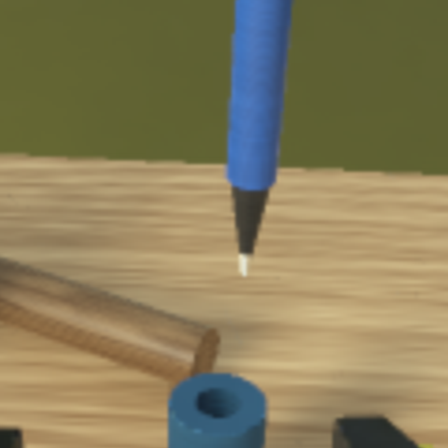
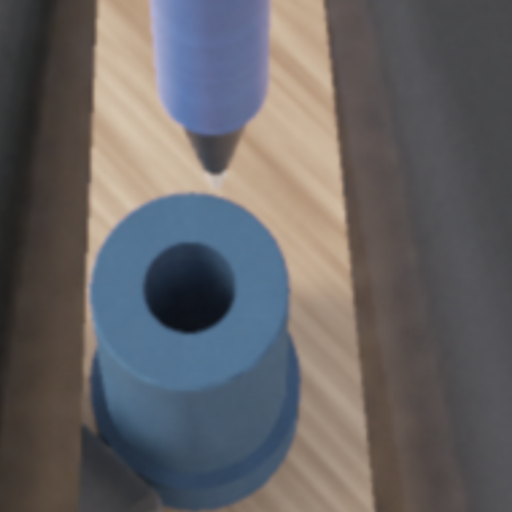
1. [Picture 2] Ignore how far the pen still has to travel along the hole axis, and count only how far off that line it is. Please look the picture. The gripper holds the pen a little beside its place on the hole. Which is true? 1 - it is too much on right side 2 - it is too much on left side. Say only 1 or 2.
1

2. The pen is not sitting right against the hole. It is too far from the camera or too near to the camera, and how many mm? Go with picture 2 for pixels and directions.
Too near to the camera, by 2.5 mm.

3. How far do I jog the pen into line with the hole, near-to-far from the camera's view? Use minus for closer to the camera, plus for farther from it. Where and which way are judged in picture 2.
+2.5 mm
